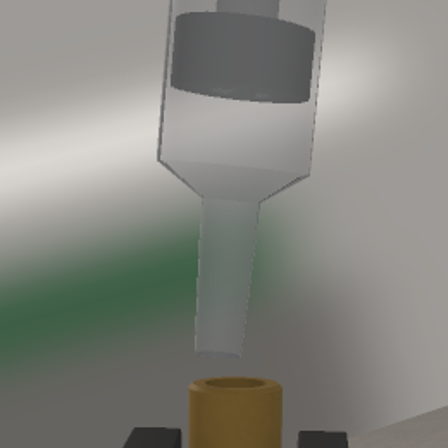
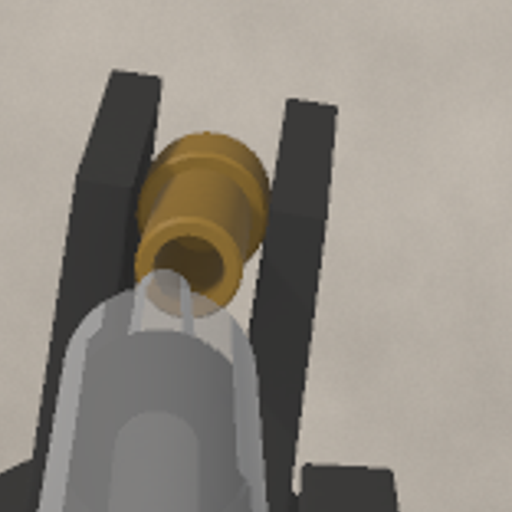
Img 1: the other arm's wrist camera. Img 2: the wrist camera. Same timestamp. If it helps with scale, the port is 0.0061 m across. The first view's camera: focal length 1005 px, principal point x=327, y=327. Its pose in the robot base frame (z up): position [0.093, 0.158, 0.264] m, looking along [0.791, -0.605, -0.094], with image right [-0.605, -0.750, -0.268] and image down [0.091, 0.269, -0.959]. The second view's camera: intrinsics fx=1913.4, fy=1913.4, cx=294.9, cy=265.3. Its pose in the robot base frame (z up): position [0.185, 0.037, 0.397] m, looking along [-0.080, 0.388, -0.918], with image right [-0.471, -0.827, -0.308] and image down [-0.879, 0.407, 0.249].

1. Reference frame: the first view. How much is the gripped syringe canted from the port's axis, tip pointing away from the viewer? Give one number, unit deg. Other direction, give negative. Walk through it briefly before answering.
Tip at x=217, y=354
30 mm back along its center line: x=245, y=34
If it were straight, that would be at x=220, y=33
The difference has a component of 1.1 px toward the viewer
At about 2.02 px/mm, that's 1.1 / 2.02 = 0.5 mm
Its rear end leans asin(0.5 / 30) = 1° that way, so its tip points away from the viewer
Answer: +1
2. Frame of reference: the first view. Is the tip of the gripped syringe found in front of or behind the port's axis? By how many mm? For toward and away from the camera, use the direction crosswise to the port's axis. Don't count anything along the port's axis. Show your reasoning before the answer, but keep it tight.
The first view: tip at x=217, y=354, port at x=236, y=383
The second view: tip at x=163, y=294, port at x=188, y=269
Let g be the gap along the axis, d the offset away from the first view's camera, and s the offset to the right in the first view
s ≈ -1.8 mm
In the first view it looks 2.7 mm out along the axis: 0.99 g + 0.16 d = 2.7
In the second view it looks 2.5 mm out along the axis: 0.32 g - 0.93 d - 0.18 s = 2.5
Solving: g = 2.9 mm, d = -1.3 mm
Answer: 1.3 mm in front
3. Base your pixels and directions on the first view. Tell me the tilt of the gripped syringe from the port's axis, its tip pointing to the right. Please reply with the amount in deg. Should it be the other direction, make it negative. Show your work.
Tip at x=217, y=354
30 mm back along its center line: x=245, y=34
If it were straight, that would be at x=220, y=33
The difference has a component of 24.5 px to the right
At about 10.85 px/mm, that's 24.5 / 10.85 = 2.3 mm
Its rear end leans asin(2.3 / 30) = 4° that way, so its tip points to the left
Answer: -4
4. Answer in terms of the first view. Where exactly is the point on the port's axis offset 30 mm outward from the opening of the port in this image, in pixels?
x=239, y=69
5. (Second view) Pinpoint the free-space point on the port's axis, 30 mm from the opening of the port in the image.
x=154, y=404
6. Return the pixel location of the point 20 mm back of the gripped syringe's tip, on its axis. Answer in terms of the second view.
x=159, y=388
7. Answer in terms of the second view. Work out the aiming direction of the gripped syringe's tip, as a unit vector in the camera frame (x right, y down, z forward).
[-0.05, -0.33, 0.94]
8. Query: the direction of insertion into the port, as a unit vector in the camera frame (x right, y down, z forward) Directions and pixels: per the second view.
[0.03, -0.31, 0.95]
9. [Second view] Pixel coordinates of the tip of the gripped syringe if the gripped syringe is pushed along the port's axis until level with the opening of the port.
x=166, y=283
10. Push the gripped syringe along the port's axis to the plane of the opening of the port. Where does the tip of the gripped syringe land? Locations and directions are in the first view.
x=217, y=385
